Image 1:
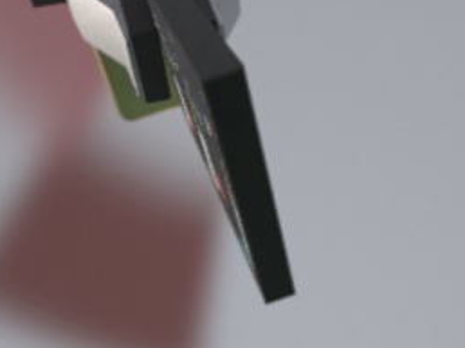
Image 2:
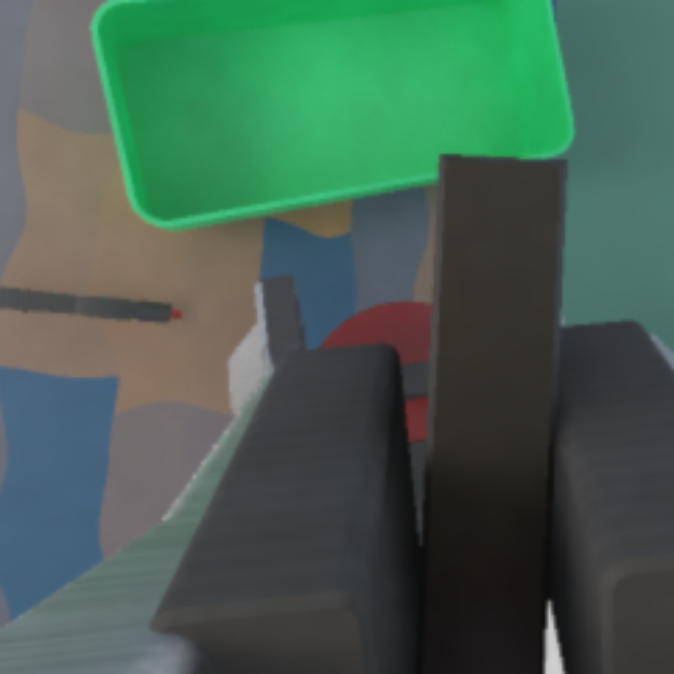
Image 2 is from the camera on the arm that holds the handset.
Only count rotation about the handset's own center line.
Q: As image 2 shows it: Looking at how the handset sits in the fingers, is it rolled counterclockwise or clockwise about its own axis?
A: Clockwise

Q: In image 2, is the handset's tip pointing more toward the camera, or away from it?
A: Away

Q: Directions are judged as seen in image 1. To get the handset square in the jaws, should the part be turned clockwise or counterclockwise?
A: Clockwise

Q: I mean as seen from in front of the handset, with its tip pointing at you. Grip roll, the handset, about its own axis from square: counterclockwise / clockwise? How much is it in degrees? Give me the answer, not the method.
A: Counterclockwise, 7°

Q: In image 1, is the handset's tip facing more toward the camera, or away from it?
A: Toward
